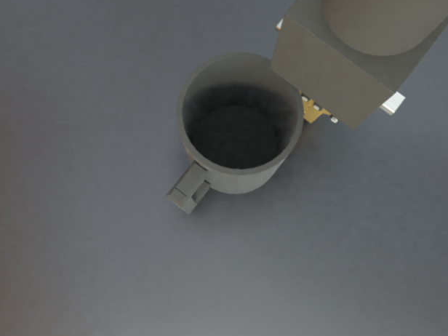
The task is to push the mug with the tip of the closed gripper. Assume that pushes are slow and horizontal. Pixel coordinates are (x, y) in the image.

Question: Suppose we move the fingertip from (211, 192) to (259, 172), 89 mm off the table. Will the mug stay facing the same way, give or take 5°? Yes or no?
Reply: No
